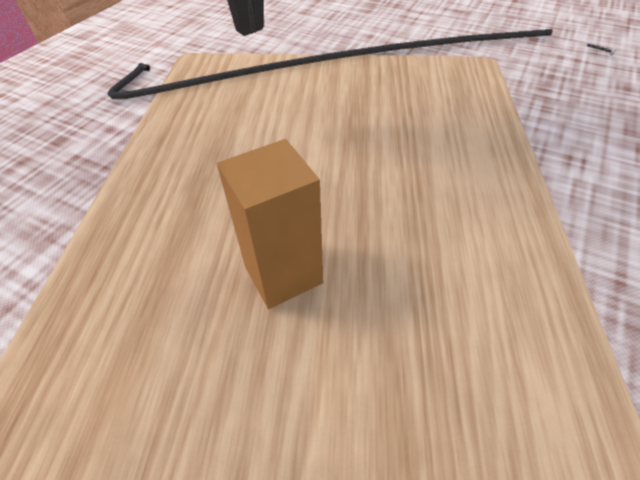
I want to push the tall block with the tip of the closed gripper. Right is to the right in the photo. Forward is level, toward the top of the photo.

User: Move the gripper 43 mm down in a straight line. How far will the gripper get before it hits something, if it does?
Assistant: All the way
